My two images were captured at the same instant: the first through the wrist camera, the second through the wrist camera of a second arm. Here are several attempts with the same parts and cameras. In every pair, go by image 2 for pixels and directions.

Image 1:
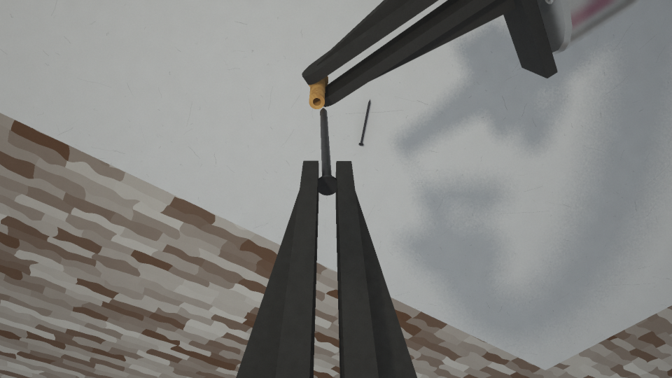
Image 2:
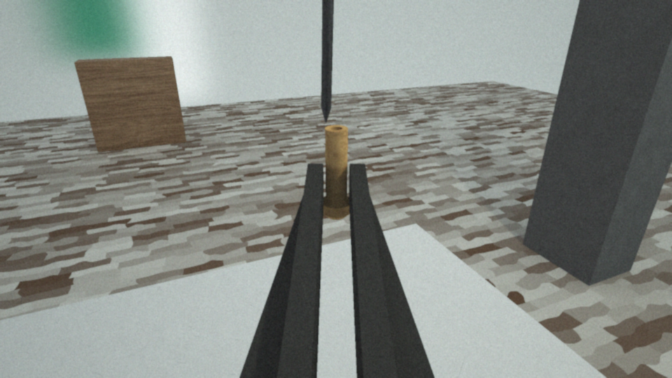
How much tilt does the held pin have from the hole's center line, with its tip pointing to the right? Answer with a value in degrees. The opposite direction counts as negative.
-2

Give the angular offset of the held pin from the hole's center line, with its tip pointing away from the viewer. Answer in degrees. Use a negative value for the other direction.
3
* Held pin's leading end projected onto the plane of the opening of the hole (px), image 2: [326, 129]
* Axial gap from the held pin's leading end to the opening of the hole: 2.2 mm

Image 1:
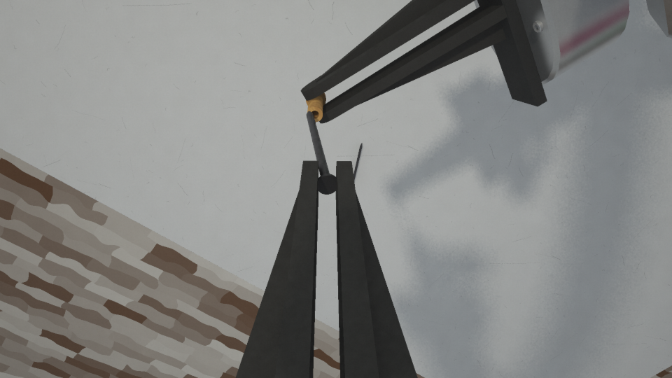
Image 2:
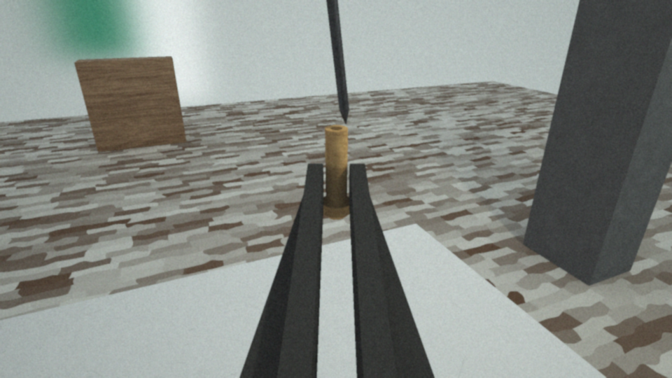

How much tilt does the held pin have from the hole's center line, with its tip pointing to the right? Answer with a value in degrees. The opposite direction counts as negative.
7

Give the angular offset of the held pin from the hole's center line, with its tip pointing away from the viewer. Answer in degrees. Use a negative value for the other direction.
4
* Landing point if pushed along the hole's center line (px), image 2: [345, 127]
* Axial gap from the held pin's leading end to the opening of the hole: 0.9 mm
